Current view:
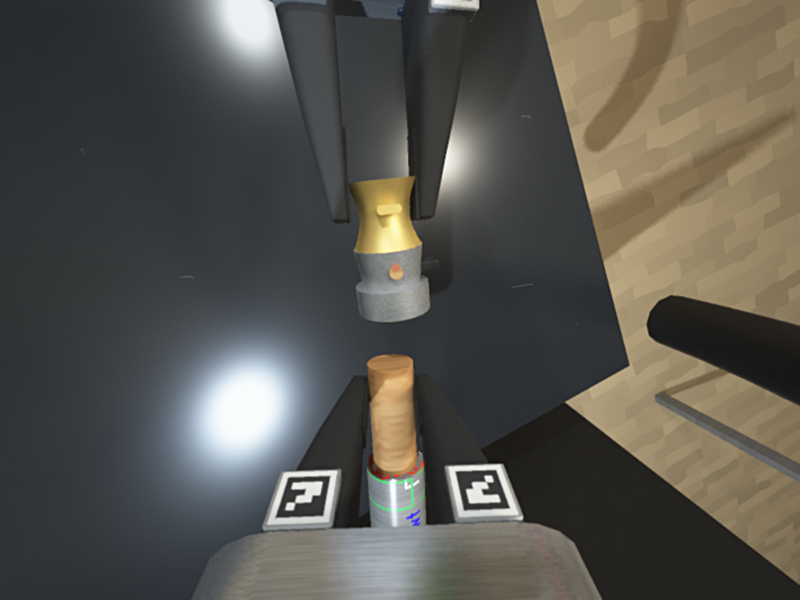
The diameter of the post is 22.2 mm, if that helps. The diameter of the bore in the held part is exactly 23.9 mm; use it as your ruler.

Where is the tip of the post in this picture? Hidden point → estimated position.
[390, 362]
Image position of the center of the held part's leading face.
[394, 308]
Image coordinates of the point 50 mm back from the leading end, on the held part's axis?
[382, 198]
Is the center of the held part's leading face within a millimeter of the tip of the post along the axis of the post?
no
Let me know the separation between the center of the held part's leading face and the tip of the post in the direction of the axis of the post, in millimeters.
26.3 mm
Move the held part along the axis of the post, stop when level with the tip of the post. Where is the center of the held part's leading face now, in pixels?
[397, 361]
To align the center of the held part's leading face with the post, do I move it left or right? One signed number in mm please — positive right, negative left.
-3.6
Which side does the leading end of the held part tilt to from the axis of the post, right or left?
right
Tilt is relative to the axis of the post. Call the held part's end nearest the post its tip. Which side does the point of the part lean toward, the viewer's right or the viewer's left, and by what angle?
The viewer's right, 4°
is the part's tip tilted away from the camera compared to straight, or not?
yes
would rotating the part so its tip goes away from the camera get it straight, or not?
no
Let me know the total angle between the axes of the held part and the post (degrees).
8°
